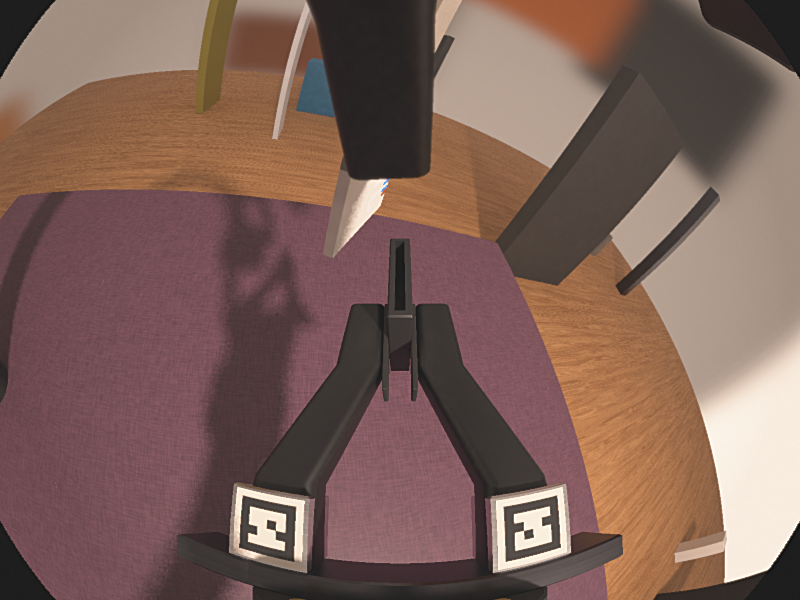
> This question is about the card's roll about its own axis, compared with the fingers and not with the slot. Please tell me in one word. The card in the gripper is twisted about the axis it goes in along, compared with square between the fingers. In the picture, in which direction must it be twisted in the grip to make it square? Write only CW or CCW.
CCW
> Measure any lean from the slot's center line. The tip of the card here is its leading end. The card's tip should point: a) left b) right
b
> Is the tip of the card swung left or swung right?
It's swung left.
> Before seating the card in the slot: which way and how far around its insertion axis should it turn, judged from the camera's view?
counterclockwise 19°
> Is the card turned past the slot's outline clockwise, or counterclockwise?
clockwise
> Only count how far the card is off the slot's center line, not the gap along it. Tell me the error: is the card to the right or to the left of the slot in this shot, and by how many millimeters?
To the left, 10 millimeters
